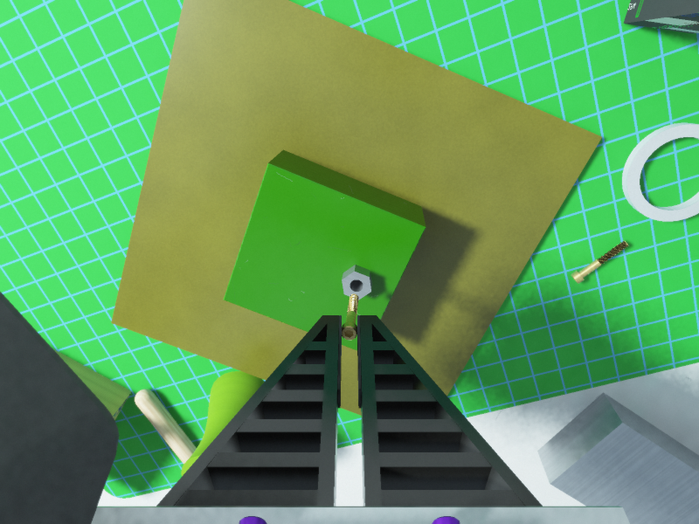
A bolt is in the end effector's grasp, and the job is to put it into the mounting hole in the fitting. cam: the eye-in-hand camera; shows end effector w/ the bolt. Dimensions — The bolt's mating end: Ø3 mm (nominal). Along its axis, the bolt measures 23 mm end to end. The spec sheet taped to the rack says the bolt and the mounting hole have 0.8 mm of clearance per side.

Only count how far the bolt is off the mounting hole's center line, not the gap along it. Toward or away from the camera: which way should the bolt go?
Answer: Toward the camera
